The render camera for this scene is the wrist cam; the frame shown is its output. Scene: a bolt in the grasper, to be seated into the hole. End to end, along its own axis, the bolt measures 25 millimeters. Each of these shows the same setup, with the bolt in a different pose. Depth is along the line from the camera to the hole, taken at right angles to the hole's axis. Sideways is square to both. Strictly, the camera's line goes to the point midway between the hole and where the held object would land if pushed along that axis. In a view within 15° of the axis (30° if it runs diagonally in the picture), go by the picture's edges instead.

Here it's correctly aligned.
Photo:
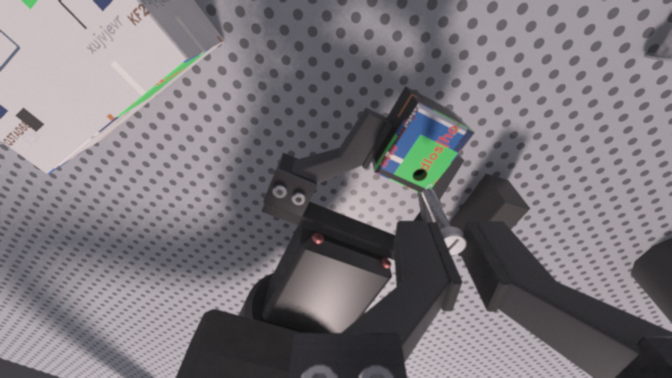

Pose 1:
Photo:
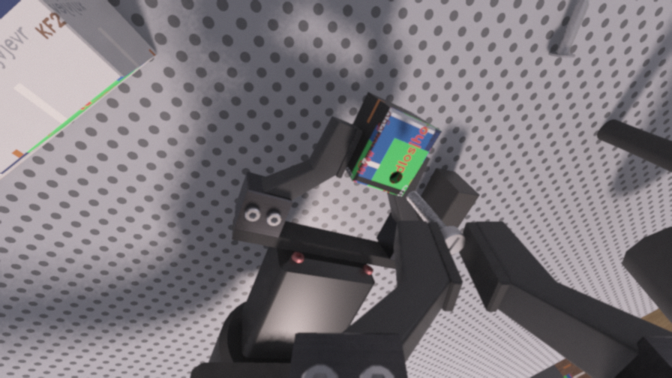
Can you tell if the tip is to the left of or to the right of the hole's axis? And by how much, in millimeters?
right, 0.1 mm
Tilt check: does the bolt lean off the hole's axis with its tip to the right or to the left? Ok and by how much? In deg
right, 1 deg
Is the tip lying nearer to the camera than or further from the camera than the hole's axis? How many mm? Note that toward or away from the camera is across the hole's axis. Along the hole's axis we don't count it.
nearer, 0.1 mm
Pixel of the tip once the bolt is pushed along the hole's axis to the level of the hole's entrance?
(396, 177)

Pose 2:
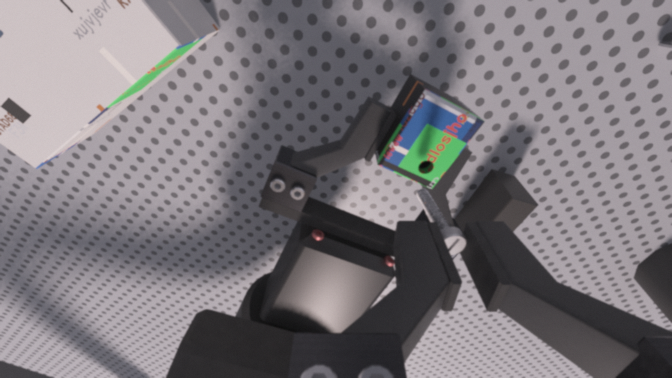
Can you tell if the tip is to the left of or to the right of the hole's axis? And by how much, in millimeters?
left, 4.7 mm
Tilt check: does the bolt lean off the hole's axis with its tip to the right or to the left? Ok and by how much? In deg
left, 4 deg
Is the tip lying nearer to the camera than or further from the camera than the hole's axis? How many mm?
further, 3.4 mm
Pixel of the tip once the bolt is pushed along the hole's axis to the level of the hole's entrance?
(416, 180)
